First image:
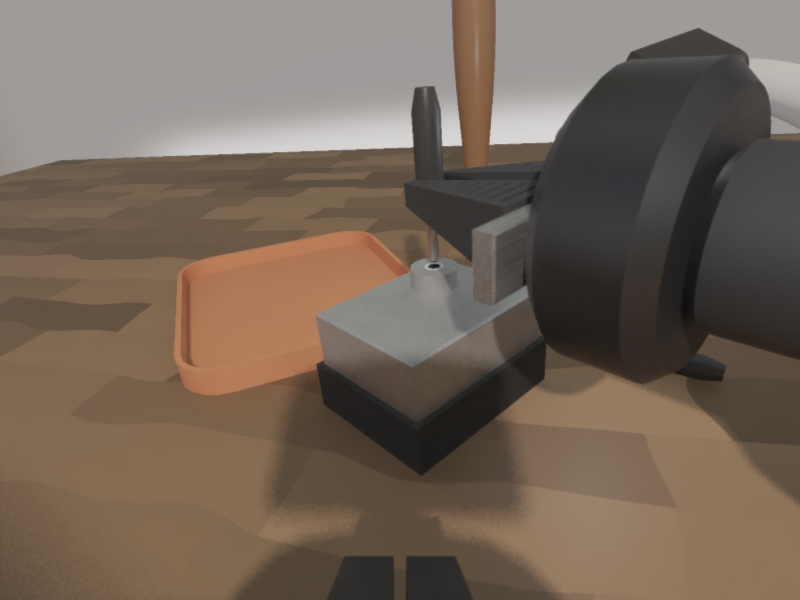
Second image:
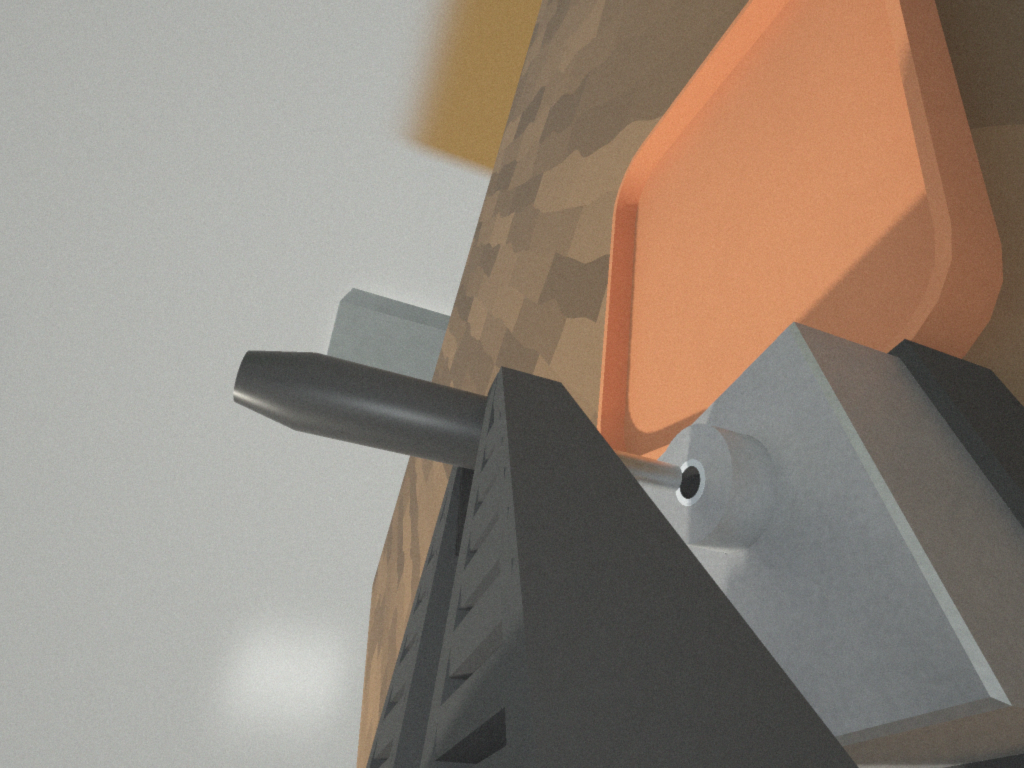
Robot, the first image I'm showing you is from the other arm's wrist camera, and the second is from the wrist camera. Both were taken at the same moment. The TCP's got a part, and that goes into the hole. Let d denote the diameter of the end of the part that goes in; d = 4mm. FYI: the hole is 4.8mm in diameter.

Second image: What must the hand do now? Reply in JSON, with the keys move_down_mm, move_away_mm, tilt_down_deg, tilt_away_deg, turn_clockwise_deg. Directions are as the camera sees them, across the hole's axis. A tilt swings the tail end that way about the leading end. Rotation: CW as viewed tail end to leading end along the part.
{"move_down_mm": 0.0, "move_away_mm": 0.2, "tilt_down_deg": 0, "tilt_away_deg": 0, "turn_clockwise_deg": 0}
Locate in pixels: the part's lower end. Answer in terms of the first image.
[434, 260]
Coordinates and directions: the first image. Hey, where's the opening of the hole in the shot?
[434, 266]
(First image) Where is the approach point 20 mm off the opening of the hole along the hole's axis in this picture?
[431, 212]
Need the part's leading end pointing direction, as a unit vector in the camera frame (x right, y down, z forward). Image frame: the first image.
[0.08, 0.89, 0.45]
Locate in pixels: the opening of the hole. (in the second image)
[689, 482]
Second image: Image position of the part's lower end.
[676, 479]
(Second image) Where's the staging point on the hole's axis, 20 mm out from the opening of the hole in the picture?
[562, 451]
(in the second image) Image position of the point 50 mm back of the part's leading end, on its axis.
[313, 393]
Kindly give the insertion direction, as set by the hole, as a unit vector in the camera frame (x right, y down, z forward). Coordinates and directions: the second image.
[0.94, 0.25, 0.25]
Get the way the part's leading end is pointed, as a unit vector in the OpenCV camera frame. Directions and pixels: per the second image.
[0.94, 0.24, 0.25]
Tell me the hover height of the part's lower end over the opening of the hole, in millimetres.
2.2 mm
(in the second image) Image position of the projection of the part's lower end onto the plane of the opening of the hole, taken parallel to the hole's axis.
[690, 482]
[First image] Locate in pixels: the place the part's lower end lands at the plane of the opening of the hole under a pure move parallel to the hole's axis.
[434, 266]
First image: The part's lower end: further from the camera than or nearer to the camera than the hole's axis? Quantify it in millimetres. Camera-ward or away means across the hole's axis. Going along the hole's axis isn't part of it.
0.0 mm
